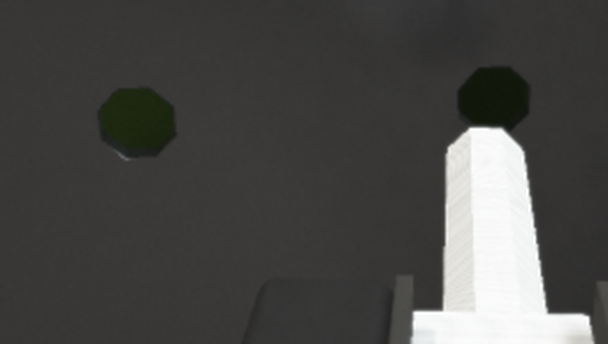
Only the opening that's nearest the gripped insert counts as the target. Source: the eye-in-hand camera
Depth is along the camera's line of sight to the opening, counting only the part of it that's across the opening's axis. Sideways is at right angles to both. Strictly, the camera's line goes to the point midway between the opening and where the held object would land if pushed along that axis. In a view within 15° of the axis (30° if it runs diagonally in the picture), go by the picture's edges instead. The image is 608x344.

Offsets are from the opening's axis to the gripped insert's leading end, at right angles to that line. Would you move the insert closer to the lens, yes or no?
No

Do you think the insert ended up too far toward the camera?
Yes

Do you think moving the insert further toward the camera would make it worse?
Yes

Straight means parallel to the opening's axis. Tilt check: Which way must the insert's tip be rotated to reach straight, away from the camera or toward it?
The tip must be rotated 9° toward the camera.

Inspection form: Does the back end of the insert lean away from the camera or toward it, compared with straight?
The back end leans 9° toward the camera.

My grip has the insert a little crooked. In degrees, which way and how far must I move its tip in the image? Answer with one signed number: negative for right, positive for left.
5°

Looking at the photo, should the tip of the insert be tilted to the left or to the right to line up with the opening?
To the left.

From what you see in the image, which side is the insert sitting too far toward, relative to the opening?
The left
